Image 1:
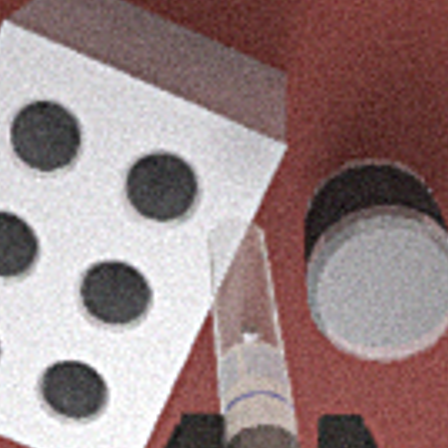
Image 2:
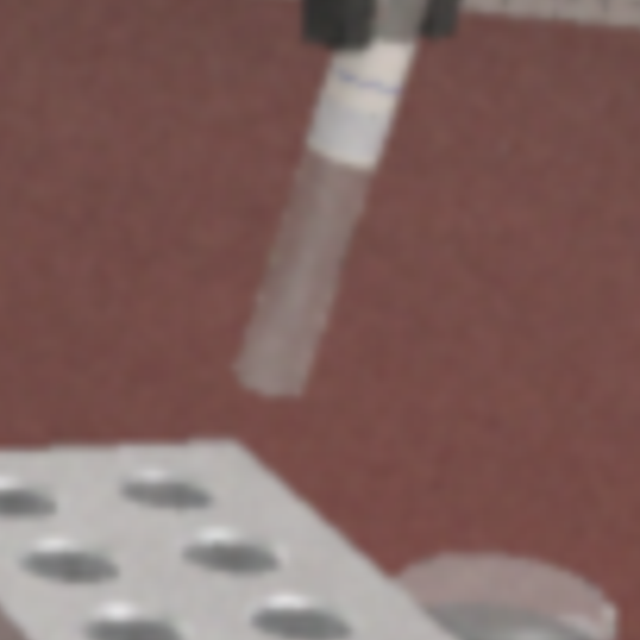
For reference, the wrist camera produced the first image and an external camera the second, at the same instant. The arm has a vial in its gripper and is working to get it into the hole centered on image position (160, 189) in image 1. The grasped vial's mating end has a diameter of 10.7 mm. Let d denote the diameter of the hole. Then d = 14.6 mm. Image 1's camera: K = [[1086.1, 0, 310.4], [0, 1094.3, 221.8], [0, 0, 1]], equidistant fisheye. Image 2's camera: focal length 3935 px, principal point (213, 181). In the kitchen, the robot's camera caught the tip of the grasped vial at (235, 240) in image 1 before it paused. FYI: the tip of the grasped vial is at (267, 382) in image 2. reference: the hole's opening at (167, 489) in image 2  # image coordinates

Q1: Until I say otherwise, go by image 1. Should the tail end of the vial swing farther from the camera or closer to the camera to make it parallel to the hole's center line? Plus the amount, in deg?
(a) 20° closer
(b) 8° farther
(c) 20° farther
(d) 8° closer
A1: d
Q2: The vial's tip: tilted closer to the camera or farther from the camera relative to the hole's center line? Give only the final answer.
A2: closer
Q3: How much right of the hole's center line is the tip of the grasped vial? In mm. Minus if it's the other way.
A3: 16
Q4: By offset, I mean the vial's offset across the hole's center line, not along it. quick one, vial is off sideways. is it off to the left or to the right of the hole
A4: to the right
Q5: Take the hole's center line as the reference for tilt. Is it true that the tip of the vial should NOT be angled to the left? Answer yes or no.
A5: yes
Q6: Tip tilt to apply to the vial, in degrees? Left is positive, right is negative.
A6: -8°
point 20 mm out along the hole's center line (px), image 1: (149, 225)
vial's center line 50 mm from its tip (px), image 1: (257, 414)
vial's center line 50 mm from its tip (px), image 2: (363, 83)
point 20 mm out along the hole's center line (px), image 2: (180, 365)
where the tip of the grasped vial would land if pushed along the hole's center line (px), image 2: (256, 478)
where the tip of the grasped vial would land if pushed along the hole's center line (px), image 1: (238, 211)
